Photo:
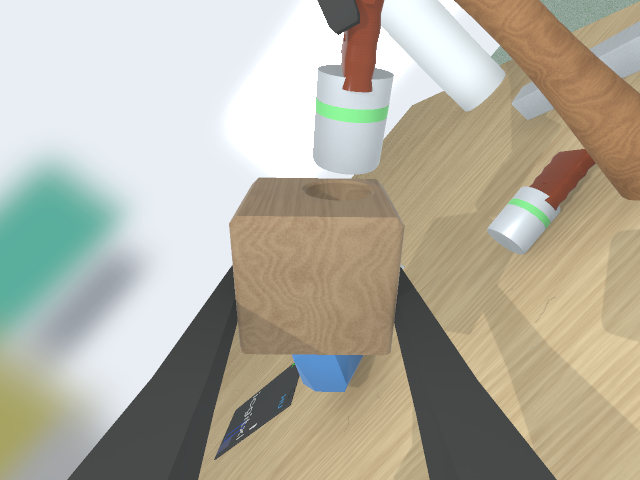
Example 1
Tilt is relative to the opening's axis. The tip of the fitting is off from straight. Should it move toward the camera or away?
toward

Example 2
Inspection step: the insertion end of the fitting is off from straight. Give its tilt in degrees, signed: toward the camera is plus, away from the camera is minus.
-9°

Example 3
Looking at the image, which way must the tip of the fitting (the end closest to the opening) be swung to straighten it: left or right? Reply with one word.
right

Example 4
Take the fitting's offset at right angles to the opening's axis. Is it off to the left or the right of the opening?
right

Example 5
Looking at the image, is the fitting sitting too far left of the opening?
No

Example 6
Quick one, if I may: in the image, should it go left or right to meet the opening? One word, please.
left

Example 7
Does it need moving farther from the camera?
Yes.

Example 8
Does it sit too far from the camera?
No.
